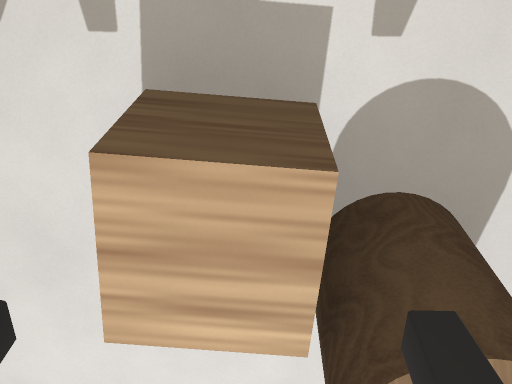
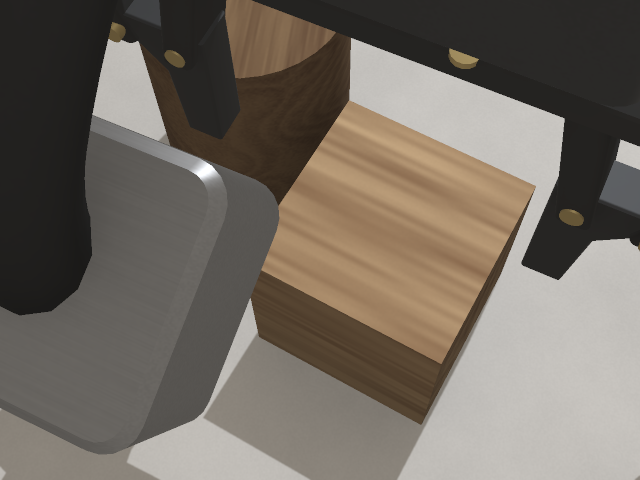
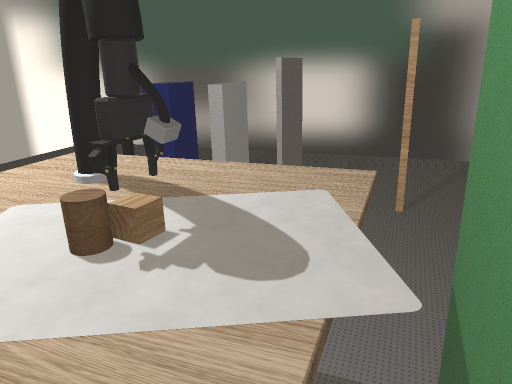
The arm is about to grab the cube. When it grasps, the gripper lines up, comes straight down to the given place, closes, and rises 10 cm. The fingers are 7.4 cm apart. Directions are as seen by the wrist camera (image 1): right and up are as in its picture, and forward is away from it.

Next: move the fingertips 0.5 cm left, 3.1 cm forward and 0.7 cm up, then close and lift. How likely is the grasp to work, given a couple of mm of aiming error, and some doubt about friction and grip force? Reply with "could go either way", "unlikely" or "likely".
unlikely

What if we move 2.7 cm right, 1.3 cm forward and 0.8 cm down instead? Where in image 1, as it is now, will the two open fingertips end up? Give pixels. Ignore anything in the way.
(165, 343) and (510, 351)

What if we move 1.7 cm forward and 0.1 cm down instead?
(49, 307) and (381, 315)

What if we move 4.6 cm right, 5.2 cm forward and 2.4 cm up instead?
(255, 194) and (505, 199)
